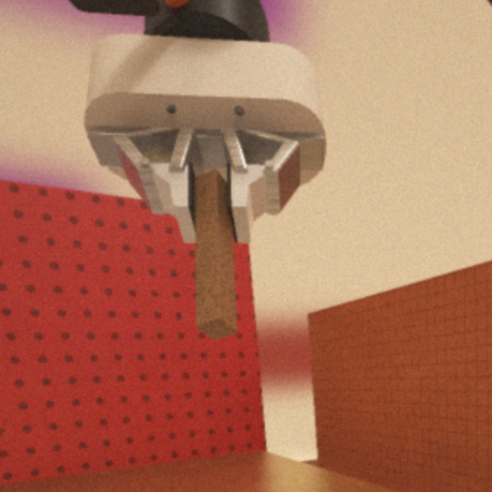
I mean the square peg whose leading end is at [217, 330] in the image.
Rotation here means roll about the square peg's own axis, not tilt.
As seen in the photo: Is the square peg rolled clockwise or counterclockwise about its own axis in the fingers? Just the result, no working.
Counterclockwise
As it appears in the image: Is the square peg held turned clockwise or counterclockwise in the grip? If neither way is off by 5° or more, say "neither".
Counterclockwise
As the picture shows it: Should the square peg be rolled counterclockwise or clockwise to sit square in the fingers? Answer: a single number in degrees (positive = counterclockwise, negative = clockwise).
-28
